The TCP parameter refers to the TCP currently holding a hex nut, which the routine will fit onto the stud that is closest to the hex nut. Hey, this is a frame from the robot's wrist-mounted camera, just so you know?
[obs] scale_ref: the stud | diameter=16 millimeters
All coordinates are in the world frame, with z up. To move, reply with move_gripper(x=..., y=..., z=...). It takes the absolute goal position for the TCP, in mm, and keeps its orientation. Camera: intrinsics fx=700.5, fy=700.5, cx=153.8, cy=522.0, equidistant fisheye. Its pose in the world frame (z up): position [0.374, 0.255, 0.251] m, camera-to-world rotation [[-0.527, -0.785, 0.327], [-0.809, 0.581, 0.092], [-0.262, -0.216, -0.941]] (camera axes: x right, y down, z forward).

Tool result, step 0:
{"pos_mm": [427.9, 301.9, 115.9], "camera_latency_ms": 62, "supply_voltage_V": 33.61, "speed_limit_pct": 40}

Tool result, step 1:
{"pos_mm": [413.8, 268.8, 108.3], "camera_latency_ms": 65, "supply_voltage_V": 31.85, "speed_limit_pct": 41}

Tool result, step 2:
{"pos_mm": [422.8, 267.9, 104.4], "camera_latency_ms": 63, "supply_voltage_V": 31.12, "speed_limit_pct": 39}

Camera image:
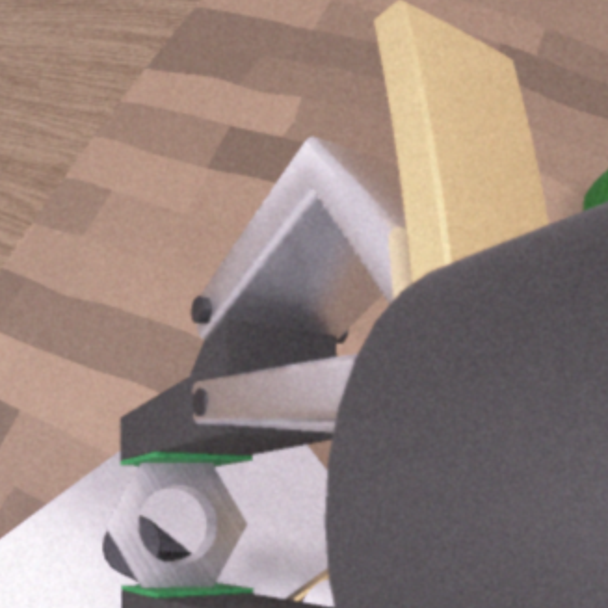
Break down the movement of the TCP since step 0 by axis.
[-5.1, -34.0, -11.5]

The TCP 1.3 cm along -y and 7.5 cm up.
move_gripper(x=422.8, y=254.9, z=179.4)

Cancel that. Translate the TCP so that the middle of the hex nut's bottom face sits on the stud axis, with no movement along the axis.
move_gripper(x=428.8, y=279.6, z=104.4)
